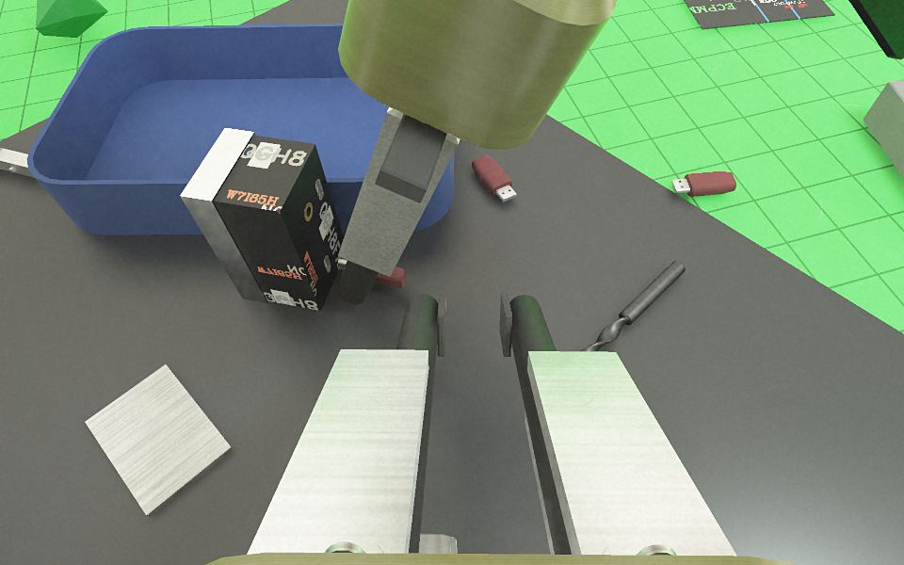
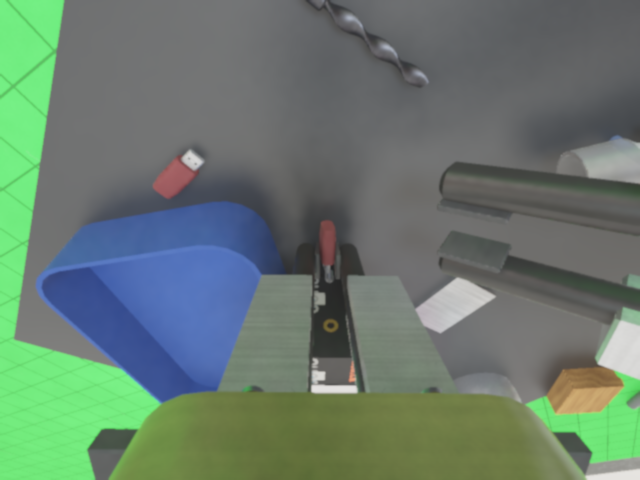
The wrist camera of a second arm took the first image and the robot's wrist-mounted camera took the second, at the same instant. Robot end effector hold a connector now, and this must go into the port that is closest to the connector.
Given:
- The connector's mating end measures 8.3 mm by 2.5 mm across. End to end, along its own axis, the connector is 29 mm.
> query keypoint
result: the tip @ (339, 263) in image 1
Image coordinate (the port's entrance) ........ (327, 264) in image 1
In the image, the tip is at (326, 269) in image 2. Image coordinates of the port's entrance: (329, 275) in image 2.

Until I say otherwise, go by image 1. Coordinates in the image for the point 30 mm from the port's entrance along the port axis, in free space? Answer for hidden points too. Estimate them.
(394, 275)
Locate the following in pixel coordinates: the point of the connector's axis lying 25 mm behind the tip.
(395, 277)
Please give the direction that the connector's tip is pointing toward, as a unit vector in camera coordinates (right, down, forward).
[-0.97, -0.23, 0.06]
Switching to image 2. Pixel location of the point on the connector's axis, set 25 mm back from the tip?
(327, 232)
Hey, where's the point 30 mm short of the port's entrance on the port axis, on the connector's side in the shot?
(331, 235)
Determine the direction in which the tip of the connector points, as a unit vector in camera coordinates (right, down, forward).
[-0.02, 0.82, 0.57]
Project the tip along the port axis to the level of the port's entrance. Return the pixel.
(326, 274)
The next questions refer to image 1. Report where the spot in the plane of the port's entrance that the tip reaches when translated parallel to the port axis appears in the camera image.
(329, 261)
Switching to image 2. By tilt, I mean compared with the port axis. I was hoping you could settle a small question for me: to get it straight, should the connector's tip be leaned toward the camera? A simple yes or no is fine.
No
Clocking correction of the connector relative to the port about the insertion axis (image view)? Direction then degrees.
CW 12 deg
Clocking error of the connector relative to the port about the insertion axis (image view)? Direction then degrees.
CCW 12 deg
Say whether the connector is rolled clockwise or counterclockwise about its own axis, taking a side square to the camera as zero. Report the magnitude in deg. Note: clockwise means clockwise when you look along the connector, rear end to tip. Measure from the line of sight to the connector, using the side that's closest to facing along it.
counterclockwise, 14°
